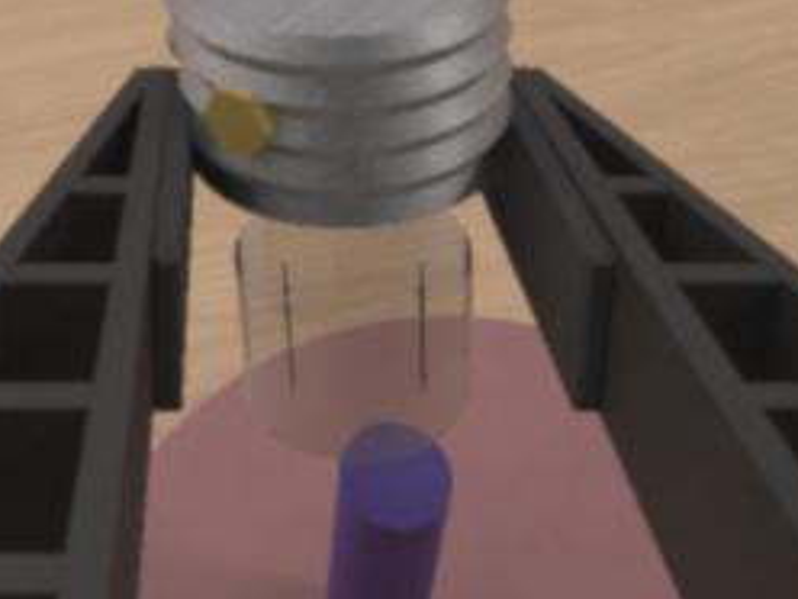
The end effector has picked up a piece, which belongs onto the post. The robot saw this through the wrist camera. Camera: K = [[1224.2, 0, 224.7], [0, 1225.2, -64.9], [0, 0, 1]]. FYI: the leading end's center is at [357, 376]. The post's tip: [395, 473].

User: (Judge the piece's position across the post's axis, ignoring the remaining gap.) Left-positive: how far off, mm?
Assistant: 6.1 mm

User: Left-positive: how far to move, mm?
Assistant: -6.1 mm

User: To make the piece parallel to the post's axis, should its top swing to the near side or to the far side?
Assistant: Near side

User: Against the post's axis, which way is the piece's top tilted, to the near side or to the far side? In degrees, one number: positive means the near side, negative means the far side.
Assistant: -12

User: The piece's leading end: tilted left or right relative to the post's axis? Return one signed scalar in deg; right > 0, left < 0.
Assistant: 7

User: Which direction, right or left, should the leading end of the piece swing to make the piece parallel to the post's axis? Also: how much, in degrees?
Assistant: Left, 7 deg

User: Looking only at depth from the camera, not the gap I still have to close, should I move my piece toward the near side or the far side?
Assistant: Toward the far side.

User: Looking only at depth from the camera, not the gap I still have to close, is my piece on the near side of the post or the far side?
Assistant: It's on the near side.
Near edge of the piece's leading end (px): [340, 463]
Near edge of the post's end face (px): [389, 527]
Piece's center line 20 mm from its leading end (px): [351, 234]
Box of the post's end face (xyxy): [338, 422, 452, 529]
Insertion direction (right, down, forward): [0.00, 0.81, 0.58]
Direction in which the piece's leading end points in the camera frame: [0.08, 0.92, 0.37]
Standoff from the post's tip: 22.5 mm
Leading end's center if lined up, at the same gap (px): [411, 367]
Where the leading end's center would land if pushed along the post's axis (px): [346, 482]
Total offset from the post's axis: 6.6 mm
